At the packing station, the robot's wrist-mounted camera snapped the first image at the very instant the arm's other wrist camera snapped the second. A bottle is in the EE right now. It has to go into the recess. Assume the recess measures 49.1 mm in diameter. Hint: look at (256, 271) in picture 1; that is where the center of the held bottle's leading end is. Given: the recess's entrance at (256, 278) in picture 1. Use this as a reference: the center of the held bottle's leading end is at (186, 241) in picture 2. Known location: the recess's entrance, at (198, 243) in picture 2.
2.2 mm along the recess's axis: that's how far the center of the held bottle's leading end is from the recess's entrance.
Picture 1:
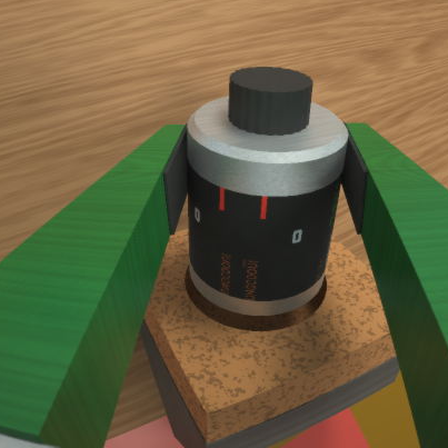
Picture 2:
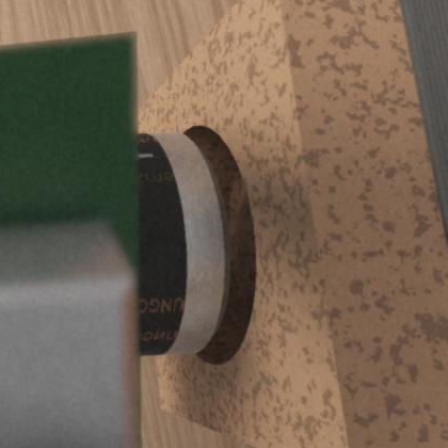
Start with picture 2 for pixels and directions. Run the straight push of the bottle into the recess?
Yes. It's lined up and straight, so guide it straight in.
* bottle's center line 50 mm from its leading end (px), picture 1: (267, 141)
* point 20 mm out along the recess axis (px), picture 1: (260, 232)
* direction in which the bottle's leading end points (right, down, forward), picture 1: [-0.04, 0.92, 0.38]
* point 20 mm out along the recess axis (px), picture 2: (103, 246)
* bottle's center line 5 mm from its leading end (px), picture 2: (162, 242)
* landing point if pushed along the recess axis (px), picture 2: (196, 240)
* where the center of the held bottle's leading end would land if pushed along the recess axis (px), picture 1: (256, 276)
